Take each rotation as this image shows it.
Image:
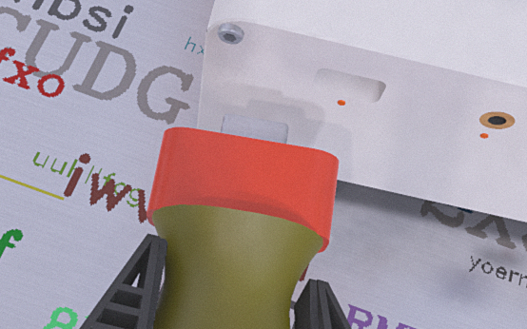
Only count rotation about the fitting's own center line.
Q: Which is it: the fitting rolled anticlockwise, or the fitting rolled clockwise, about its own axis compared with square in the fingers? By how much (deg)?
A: anticlockwise, 12 degrees

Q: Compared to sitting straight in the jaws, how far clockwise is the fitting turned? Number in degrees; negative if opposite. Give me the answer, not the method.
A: -12

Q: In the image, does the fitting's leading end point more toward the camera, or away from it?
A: away
